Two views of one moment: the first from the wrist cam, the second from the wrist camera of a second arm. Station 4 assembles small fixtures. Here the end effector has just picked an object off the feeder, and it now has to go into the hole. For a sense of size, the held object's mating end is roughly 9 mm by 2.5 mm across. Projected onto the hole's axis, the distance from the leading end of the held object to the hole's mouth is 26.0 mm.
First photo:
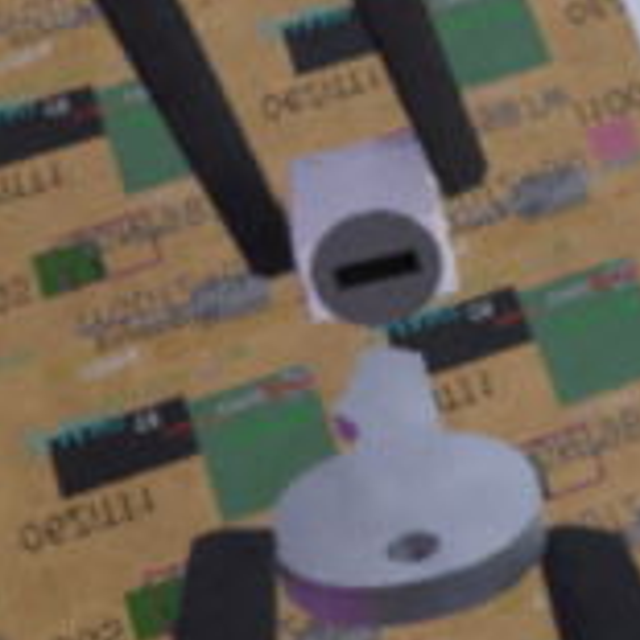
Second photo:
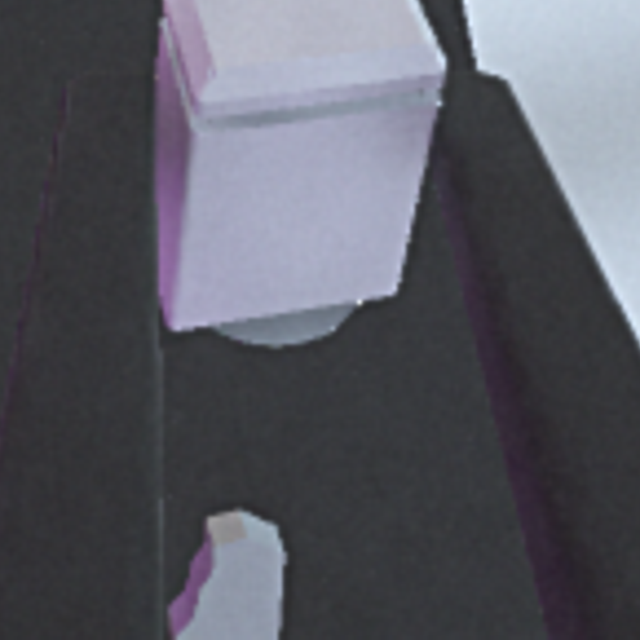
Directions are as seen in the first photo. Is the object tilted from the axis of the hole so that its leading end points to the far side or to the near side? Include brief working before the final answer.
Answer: If it were straight, the object would be seen about 32° from end-on
It's seen about 25° from end-on
Its back end leans 32 - 25 = 7° to the near side, so its leading end points to the far side
So: far side
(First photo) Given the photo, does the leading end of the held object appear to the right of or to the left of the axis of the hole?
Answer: left
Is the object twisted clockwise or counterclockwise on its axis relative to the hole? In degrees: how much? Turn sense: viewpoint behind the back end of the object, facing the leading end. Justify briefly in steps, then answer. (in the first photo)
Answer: Across its leading end, its midline runs from (359, 364) to (386, 359)
Matched to the hole, that would run from (359, 365) to (386, 358)
So it's rolled about 2° clockwise
So: 2° clockwise
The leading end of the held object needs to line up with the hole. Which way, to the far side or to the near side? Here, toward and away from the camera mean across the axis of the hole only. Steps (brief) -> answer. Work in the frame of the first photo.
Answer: The first photo: leading end at (373, 361), hole at (376, 269)
The second photo: leading end at (226, 528), hole at (266, 253)
Let g be the gap along the axis, d the offset away from the first photo's camera, and s the offset to the right in the first photo
s ≈ -1.9 mm
In the first photo it looks 8.6 mm out along the axis: 0.49 g + 0.87 d + 0.01 s = 8.6
In the second photo it looks 20.2 mm out along the axis: 0.63 g - 0.7 d - 0.35 s = 20.2
Solving: g = 25.8 mm, d = -4.6 mm
So: far side
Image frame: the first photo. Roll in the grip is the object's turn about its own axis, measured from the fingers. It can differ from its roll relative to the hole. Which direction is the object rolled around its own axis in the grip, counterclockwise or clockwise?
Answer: counterclockwise
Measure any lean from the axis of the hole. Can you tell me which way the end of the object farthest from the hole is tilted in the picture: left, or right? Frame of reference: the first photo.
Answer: Right
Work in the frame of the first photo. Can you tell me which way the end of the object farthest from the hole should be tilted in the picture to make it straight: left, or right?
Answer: Left
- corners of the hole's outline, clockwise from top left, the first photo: (331, 267), (415, 248), (421, 271), (337, 290)
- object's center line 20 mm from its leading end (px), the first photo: (395, 464)
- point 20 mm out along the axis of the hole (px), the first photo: (393, 365)
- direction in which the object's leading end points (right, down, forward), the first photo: [-0.10, -0.26, 0.96]
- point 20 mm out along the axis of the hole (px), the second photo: (239, 421)
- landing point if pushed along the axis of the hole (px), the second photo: (262, 313)
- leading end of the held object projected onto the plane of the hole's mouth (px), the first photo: (353, 236)
